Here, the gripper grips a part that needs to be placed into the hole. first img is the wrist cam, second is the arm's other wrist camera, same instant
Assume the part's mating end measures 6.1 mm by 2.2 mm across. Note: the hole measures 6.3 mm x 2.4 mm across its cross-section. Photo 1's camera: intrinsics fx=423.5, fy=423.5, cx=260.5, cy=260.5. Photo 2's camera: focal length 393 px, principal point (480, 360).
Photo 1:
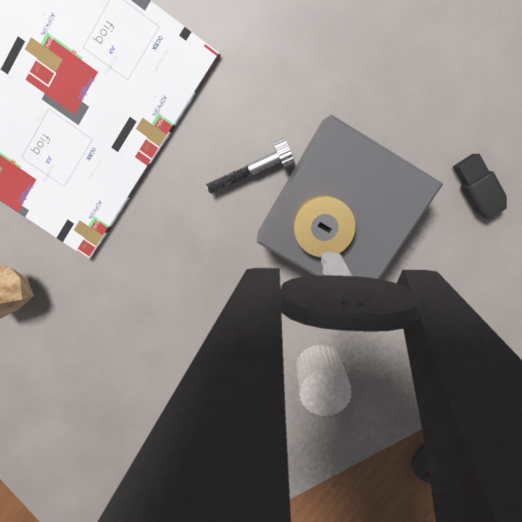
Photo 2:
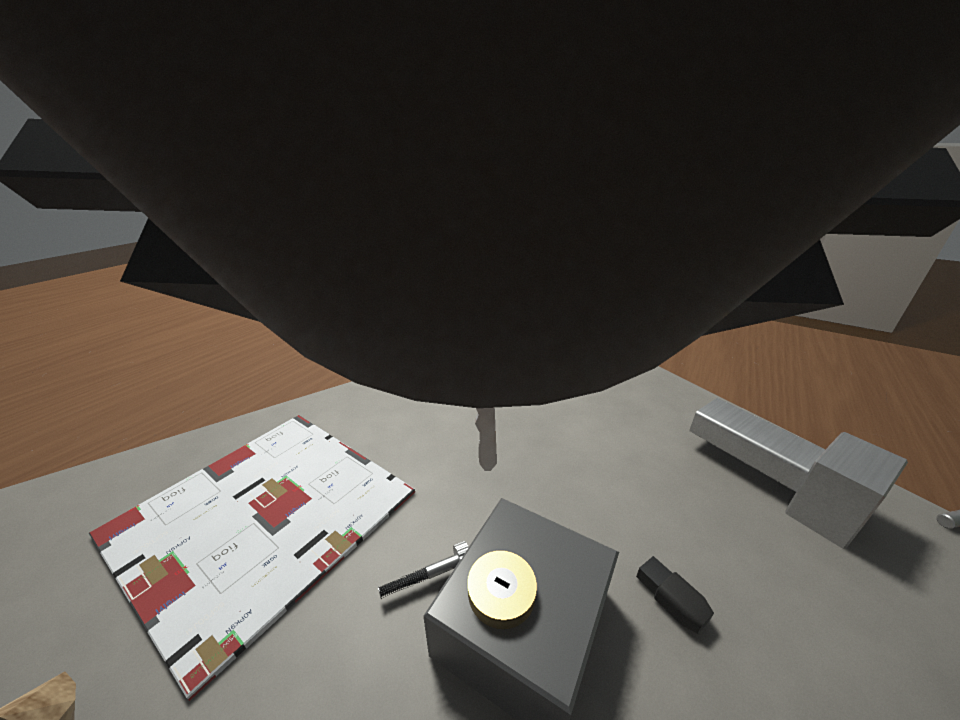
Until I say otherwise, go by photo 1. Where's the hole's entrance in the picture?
(324, 227)

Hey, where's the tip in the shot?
(328, 255)

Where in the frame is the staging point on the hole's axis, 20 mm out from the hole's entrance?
(331, 235)

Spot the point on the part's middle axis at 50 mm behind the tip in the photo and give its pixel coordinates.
(350, 308)

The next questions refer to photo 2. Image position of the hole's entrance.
(502, 582)

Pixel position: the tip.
(487, 468)

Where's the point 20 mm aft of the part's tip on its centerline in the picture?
(484, 417)

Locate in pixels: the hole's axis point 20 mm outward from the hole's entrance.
(503, 551)

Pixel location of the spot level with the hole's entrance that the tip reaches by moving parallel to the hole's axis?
(485, 579)

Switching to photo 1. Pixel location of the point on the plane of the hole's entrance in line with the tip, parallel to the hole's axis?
(310, 224)

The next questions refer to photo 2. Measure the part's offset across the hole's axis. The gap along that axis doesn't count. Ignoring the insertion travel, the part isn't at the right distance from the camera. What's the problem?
It's too far from the camera.

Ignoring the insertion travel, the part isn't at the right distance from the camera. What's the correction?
Bring it closer to the camera.

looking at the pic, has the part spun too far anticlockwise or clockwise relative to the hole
anticlockwise

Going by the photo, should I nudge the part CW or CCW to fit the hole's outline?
Nudge it 29° CW.

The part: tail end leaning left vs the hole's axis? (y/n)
yes

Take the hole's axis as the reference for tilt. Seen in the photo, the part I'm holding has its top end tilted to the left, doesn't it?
Yes

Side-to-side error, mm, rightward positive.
-6.4 mm

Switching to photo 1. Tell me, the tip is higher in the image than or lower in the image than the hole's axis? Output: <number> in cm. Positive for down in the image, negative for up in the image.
-0.11

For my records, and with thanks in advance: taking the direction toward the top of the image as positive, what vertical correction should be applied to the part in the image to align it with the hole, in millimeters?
-1.1 mm

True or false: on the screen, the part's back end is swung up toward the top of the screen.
True

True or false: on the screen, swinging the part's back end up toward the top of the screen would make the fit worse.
True
